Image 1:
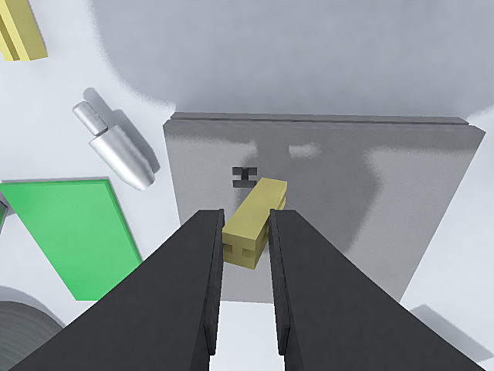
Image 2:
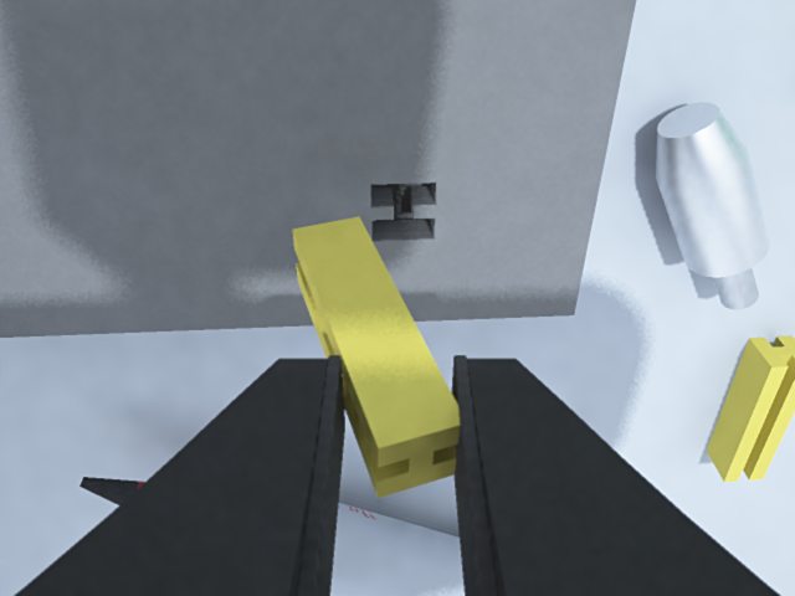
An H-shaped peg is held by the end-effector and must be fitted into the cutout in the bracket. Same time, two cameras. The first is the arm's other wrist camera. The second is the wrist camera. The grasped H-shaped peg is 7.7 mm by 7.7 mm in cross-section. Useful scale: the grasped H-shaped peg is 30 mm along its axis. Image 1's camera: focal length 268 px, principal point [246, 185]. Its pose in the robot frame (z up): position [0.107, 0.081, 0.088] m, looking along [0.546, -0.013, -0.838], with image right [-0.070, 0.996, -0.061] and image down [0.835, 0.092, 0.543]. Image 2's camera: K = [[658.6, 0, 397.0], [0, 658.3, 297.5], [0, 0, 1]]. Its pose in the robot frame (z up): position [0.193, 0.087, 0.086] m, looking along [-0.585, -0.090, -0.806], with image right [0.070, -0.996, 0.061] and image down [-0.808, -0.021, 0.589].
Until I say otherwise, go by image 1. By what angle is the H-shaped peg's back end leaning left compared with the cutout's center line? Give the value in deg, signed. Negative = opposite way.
16
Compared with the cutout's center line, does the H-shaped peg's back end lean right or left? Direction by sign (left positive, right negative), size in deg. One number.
16
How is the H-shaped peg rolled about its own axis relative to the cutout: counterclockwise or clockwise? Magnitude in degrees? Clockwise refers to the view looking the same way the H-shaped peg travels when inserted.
0°
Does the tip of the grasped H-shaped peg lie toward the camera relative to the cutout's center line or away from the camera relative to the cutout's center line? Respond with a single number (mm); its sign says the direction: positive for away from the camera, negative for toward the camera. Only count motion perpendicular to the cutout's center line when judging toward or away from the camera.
-0.5
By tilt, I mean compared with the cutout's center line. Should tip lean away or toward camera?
toward
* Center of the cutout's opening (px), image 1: [244, 178]
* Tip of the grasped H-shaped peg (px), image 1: [273, 191]
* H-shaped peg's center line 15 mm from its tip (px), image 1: [258, 215]
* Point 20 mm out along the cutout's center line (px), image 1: [239, 216]
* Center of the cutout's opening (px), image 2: [403, 213]
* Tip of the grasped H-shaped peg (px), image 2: [327, 249]
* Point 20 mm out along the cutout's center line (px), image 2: [416, 308]
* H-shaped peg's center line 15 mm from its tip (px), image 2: [367, 339]
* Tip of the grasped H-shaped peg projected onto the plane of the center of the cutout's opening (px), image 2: [329, 217]
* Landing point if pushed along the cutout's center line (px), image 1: [273, 178]
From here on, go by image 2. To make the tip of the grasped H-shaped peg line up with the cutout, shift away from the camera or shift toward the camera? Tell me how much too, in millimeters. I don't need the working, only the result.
Toward, 0.2 mm
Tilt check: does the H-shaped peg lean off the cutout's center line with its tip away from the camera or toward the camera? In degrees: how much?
Toward, 8°
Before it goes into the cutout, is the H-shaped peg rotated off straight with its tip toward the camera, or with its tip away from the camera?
It's rotated with its tip toward the camera.
